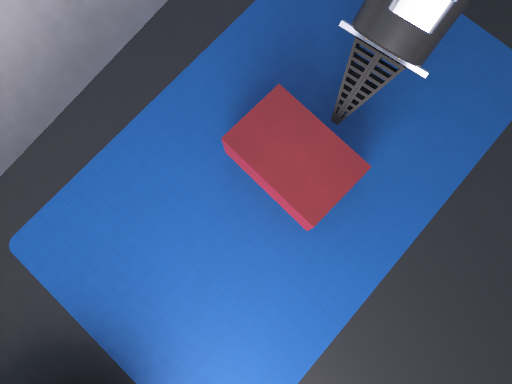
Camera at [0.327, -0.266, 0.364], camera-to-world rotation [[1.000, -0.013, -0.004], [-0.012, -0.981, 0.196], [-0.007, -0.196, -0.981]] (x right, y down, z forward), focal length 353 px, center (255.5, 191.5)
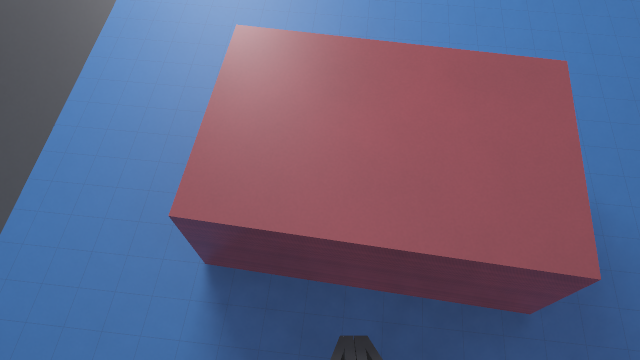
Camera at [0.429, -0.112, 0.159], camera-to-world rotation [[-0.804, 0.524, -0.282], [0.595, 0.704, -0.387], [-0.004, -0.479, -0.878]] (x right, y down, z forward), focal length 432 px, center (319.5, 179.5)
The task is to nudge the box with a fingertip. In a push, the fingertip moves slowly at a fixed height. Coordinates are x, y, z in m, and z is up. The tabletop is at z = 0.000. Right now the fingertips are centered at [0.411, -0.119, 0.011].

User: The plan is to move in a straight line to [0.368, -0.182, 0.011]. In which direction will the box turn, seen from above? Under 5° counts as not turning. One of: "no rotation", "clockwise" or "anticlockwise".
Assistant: clockwise

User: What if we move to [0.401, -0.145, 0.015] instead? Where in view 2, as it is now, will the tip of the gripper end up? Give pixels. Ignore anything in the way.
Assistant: [329, 271]
